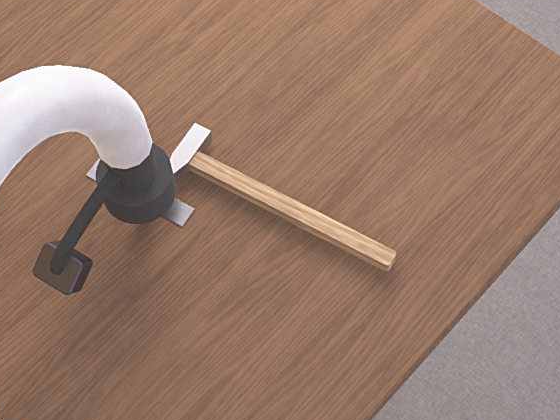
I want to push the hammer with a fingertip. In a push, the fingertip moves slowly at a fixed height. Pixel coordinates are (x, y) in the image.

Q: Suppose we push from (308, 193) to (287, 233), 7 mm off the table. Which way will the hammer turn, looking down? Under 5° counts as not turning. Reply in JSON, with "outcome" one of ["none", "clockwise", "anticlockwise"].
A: {"outcome": "clockwise"}
